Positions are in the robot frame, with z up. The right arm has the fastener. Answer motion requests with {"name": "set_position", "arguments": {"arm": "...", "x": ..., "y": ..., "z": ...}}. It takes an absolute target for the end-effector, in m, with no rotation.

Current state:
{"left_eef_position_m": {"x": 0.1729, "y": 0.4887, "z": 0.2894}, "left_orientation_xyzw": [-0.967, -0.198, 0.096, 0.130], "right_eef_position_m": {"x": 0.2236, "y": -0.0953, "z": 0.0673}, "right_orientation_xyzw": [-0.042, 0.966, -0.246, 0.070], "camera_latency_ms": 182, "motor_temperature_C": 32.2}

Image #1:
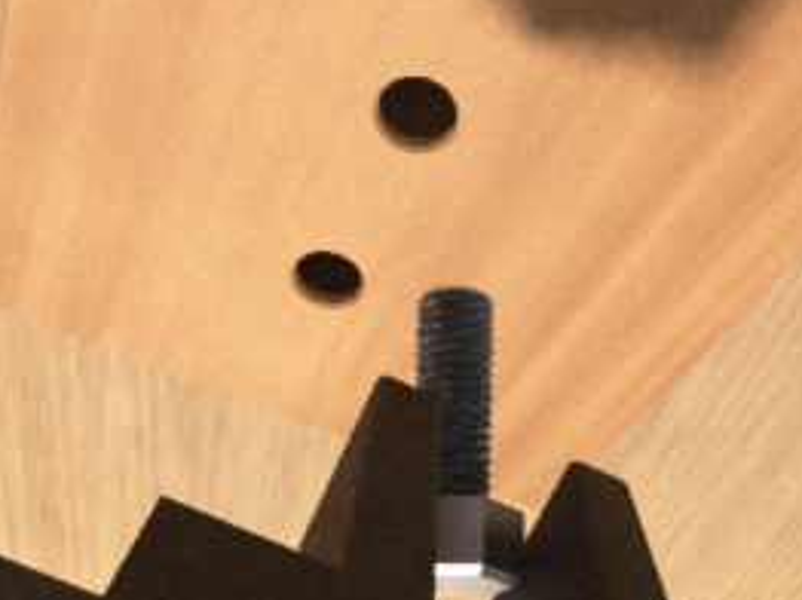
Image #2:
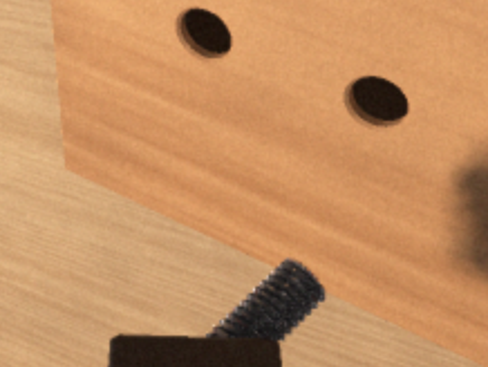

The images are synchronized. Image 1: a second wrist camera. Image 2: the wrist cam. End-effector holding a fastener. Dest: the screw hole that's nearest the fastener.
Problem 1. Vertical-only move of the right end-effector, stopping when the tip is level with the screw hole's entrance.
{"name": "set_position", "arguments": {"arm": "right", "x": 0.2236, "y": -0.0953, "z": 0.0377}}
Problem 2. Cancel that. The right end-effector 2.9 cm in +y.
{"name": "set_position", "arguments": {"arm": "right", "x": 0.2236, "y": -0.0663, "z": 0.0673}}
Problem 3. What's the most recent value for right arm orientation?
[-0.042, 0.966, -0.246, 0.070]
